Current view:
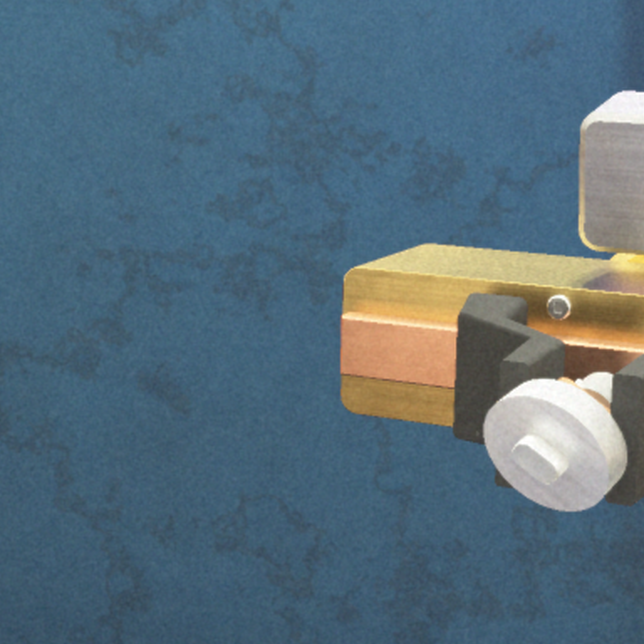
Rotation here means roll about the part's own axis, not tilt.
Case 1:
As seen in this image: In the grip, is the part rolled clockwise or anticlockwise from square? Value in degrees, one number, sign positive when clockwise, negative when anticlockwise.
+32
